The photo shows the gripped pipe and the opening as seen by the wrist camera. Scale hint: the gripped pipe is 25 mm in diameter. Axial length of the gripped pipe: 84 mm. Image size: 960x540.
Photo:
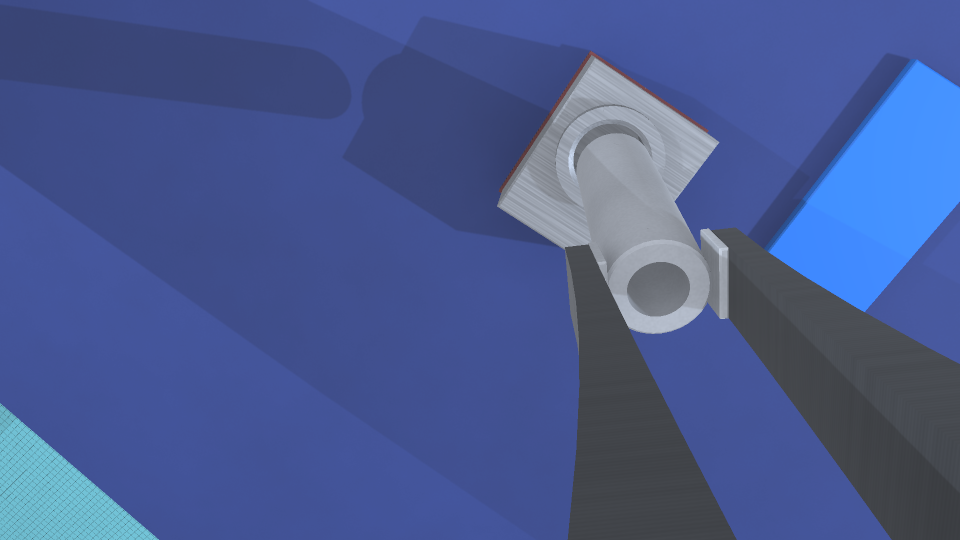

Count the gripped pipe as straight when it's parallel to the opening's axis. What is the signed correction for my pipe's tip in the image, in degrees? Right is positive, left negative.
3.4°

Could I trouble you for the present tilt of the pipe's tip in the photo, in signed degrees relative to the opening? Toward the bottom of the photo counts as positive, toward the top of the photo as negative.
-8.2°

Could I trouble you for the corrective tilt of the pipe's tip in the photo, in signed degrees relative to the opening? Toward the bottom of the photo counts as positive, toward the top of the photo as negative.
+8.2°

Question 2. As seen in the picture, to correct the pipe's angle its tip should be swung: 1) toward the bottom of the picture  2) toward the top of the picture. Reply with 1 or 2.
1
